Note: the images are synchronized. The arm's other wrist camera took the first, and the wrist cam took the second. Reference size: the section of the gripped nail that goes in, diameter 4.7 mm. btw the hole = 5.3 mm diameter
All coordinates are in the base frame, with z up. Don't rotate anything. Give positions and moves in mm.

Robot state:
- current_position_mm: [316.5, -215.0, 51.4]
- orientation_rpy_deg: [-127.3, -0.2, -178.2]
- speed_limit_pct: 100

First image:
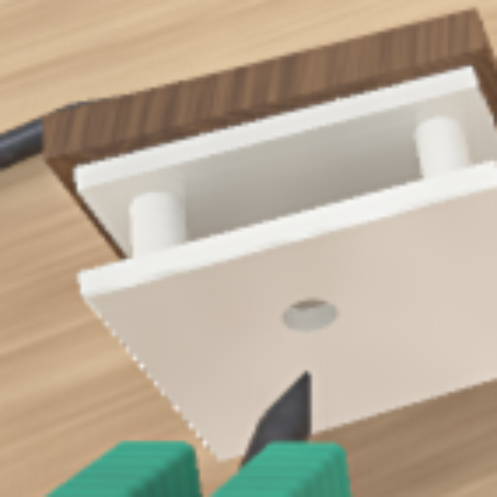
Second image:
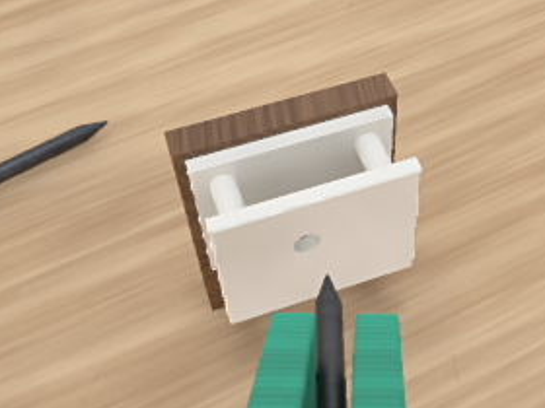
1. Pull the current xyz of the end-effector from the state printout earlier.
[316.5, -215.0, 51.4]

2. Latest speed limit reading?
100%
